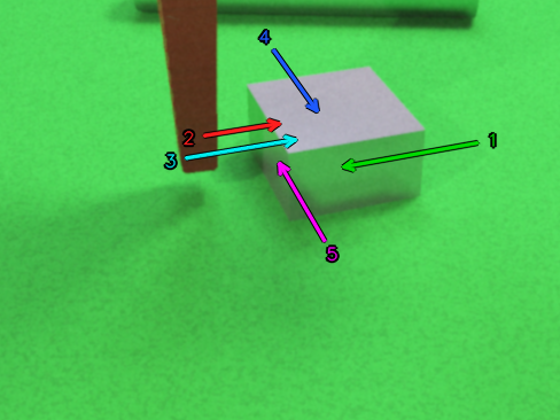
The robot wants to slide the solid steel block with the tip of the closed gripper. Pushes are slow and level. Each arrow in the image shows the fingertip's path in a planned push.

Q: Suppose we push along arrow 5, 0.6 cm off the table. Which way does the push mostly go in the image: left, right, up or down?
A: up

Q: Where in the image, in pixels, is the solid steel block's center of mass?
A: (331, 139)

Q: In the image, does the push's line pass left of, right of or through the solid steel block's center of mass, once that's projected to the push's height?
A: Left of it

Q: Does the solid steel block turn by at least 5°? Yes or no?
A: Yes
